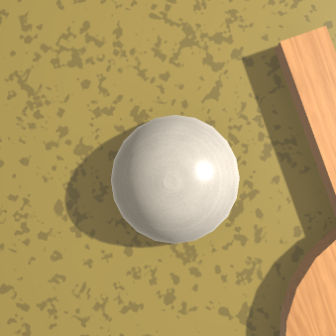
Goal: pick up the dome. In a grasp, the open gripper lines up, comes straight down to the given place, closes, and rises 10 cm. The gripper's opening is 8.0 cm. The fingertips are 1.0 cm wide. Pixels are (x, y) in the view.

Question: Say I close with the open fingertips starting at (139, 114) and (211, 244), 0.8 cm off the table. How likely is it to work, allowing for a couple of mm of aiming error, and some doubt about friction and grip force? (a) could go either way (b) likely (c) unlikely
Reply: b
